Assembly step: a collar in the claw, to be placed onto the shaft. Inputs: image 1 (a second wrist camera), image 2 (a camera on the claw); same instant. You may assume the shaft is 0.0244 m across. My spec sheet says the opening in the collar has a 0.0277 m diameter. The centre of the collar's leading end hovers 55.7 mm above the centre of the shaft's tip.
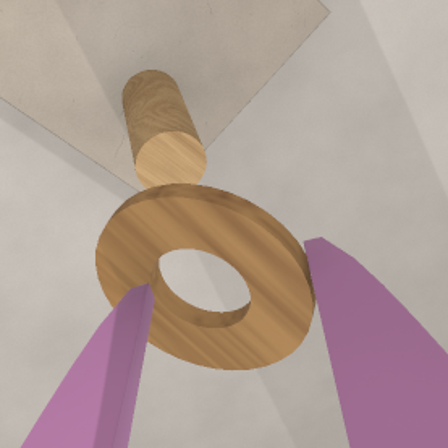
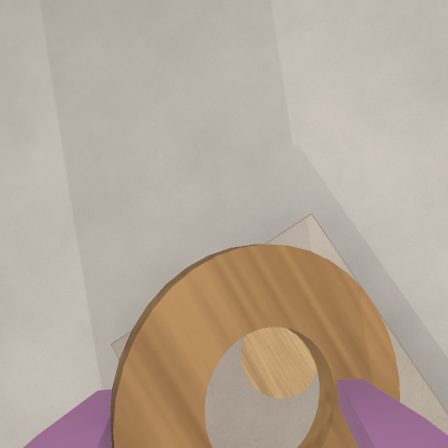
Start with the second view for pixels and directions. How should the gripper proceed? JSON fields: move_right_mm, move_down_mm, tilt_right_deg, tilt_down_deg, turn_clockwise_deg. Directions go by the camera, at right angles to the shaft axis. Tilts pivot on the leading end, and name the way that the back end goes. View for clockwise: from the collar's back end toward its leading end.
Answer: {"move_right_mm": 0.4, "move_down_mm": 5.8, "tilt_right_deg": -29, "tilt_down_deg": 1, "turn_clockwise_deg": 0}
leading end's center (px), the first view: x=206, y=274
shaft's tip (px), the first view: x=171, y=164
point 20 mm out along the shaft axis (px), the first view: x=180, y=192
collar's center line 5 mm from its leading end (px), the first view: x=201, y=287
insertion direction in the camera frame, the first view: [-0.21, -0.38, 0.90]
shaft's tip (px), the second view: x=278, y=357
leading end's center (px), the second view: x=260, y=393
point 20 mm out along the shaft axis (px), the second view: x=274, y=375
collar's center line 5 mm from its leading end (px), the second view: x=271, y=400
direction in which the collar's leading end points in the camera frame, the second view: [-0.35, 0.18, 0.92]
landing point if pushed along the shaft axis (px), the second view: x=276, y=338
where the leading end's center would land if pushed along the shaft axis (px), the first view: x=177, y=178
